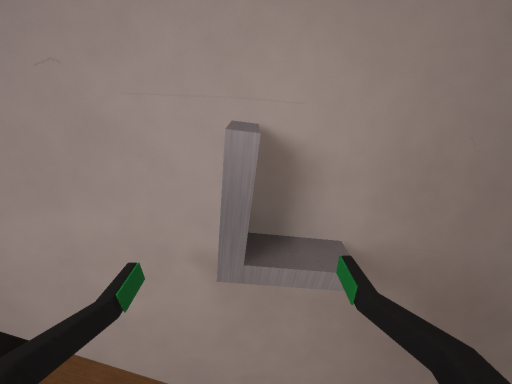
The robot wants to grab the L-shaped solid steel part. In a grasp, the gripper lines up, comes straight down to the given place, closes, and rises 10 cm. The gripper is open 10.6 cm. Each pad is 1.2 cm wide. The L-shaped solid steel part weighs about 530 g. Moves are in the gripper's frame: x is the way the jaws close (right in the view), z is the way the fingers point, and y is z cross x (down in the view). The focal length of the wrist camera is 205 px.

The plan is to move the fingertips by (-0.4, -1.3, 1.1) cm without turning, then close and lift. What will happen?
It's held firmly, and lifts cleanly.
